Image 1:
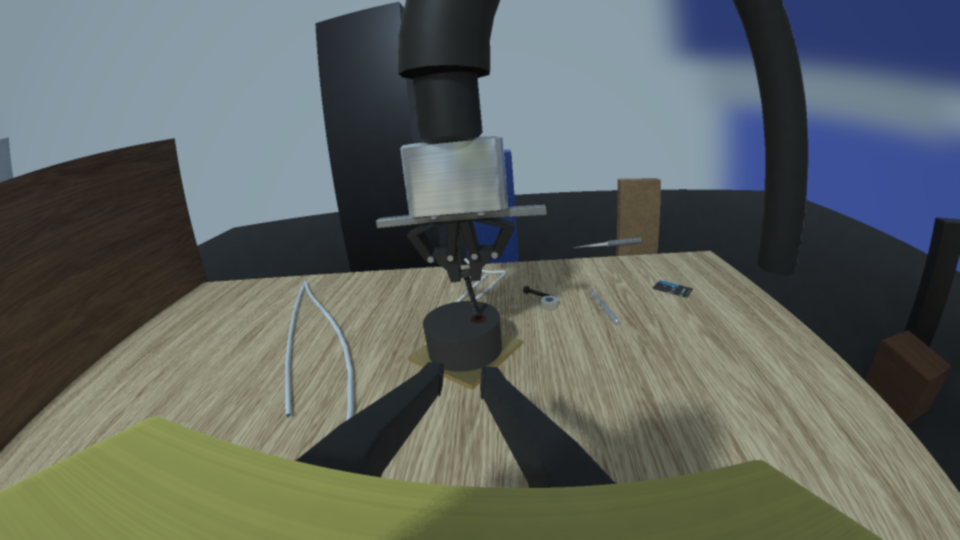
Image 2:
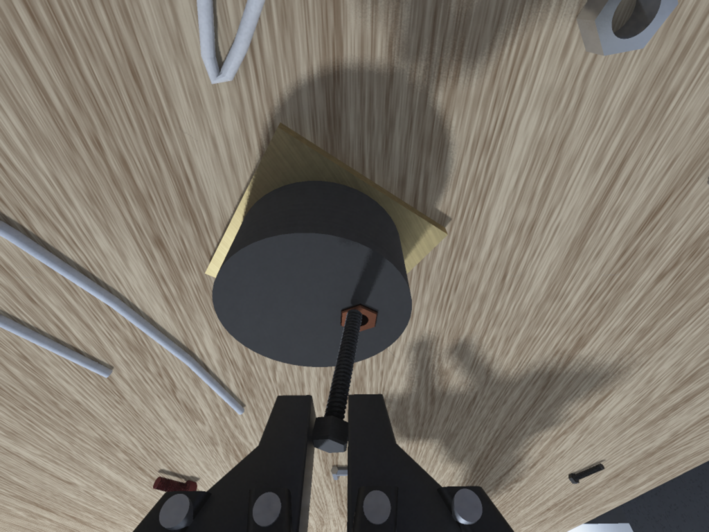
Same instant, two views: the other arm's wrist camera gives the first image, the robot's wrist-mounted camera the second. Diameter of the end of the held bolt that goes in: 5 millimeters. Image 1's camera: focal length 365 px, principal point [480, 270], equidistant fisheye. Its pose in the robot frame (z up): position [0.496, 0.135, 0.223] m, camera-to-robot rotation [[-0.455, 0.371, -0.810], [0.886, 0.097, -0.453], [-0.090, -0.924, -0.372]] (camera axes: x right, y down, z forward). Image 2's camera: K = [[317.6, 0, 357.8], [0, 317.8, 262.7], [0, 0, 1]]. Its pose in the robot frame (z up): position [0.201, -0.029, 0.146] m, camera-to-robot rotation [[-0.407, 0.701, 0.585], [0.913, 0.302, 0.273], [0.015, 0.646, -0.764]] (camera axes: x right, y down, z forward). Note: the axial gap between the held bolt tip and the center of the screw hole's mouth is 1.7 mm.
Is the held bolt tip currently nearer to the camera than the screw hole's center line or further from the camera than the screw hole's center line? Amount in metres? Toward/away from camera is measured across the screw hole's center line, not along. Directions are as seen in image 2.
nearer, 0.005 m

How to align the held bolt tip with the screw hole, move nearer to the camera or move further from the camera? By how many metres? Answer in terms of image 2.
further, 0.005 m
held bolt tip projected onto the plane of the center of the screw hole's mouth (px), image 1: [477, 314]
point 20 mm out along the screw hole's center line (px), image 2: [359, 376]
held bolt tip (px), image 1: [476, 313]
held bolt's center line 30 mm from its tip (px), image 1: [467, 280]
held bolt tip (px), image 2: [354, 314]
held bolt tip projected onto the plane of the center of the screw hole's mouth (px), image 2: [354, 309]
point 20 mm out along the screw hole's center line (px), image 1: [476, 295]
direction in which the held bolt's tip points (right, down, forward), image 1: [0.24, 0.90, 0.35]
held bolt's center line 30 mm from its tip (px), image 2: [336, 408]

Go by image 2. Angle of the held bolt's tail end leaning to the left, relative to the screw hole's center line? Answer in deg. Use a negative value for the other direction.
9

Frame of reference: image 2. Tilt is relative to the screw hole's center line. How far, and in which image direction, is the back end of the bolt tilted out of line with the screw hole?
9° to the left
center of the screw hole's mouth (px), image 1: [478, 317]
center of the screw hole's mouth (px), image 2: [358, 320]

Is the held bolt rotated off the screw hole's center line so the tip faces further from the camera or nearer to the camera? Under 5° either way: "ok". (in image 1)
ok
